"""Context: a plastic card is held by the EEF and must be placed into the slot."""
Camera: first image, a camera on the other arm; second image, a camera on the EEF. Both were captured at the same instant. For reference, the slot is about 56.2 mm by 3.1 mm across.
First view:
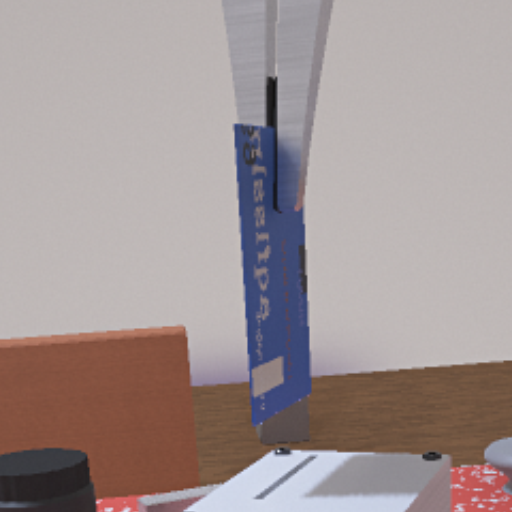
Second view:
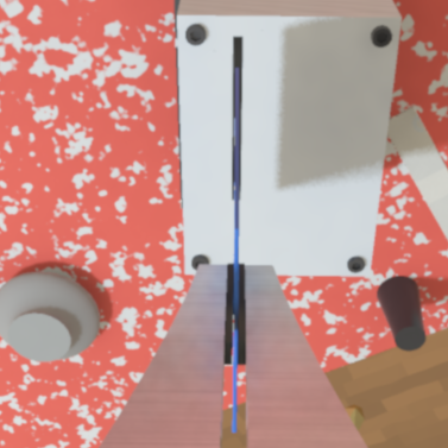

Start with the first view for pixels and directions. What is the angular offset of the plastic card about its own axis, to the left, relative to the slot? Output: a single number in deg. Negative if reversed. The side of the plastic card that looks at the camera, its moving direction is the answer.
0
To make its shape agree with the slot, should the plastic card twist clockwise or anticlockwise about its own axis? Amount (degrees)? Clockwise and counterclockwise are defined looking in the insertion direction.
0 degrees
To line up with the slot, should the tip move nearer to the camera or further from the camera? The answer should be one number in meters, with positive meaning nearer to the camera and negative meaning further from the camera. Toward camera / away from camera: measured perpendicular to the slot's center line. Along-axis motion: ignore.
0.0000
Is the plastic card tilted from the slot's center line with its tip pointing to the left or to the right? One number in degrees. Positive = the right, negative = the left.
0
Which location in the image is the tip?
(284, 408)
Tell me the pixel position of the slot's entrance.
(288, 475)
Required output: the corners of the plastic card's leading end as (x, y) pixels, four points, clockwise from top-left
(254, 425), (307, 393), (310, 394), (256, 425)
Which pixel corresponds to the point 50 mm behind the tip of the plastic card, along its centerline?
(276, 251)
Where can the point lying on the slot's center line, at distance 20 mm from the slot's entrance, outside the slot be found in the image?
(285, 417)
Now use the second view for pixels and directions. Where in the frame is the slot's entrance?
(237, 123)
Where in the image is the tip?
(236, 155)
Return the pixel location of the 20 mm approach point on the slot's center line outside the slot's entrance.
(236, 151)
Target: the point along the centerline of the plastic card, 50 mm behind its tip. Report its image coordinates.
(235, 246)
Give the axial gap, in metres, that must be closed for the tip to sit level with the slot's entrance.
0.0228 m
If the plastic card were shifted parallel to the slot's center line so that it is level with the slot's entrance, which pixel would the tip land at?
(236, 123)
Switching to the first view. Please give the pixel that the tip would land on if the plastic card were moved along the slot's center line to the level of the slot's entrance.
(287, 475)
